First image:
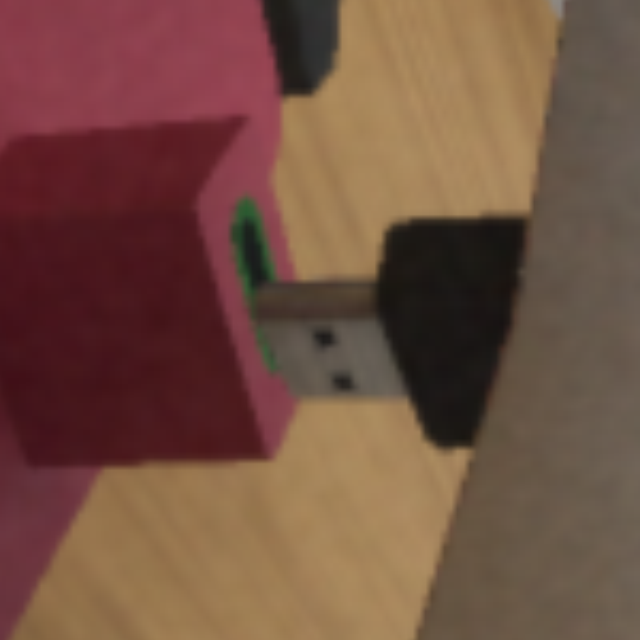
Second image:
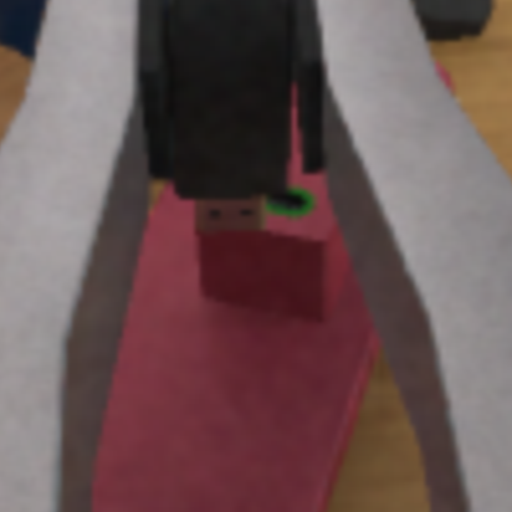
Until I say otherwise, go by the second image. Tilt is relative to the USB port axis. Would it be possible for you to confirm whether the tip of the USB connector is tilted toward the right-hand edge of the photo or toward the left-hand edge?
It is tilted toward the left-hand edge.
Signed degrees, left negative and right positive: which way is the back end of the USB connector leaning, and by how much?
+2.4°
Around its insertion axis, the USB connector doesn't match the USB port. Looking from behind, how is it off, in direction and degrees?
Counter-clockwise by 20.0°
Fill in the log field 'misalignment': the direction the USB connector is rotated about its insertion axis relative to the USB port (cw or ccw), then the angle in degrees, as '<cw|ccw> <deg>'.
ccw 20.0
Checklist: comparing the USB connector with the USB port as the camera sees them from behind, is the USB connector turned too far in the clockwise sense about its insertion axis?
No
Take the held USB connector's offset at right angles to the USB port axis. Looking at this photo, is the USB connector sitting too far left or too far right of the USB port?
It's sitting too far left.
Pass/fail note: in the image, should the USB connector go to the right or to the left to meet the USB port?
To the right
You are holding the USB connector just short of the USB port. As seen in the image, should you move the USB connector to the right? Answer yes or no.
Yes
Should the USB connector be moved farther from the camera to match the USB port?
Yes
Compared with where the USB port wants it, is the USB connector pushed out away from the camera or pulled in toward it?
Pulled in
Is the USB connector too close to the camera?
Yes.
